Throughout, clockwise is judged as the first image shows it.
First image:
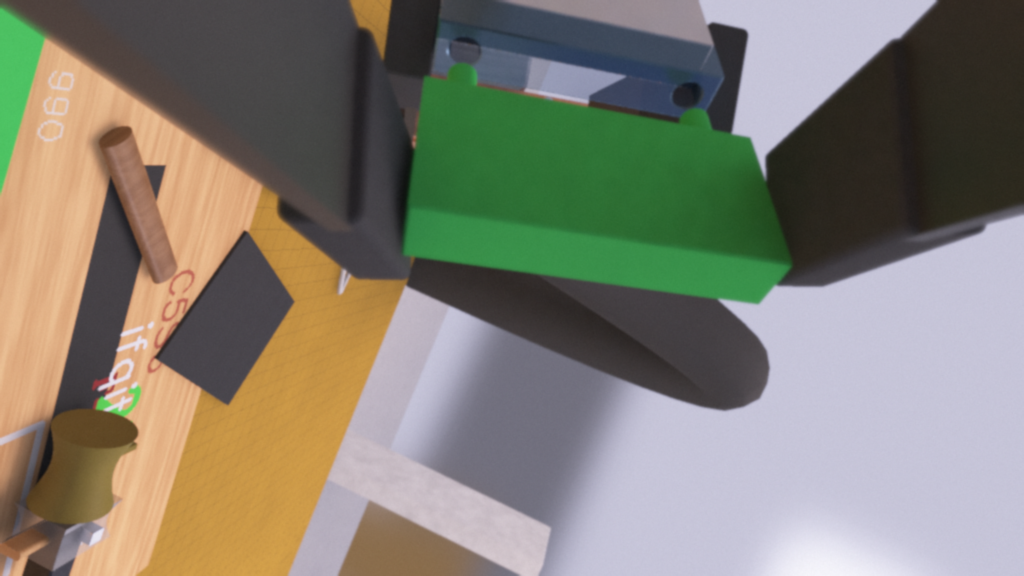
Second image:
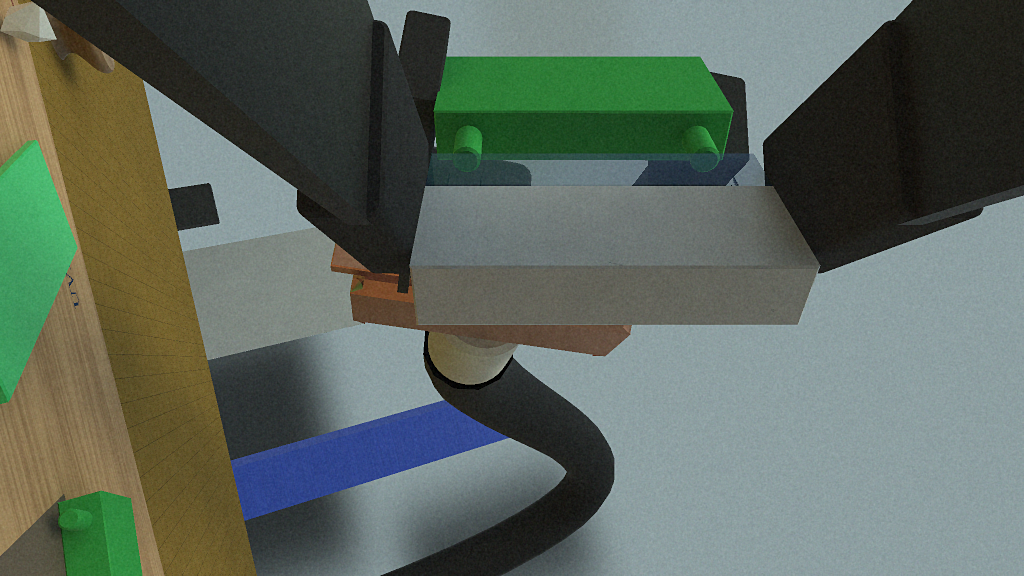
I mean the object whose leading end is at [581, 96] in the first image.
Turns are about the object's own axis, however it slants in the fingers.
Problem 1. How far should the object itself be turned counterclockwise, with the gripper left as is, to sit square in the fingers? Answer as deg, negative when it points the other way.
12
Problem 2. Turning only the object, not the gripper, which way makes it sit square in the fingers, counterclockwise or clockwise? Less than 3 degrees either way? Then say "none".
counterclockwise
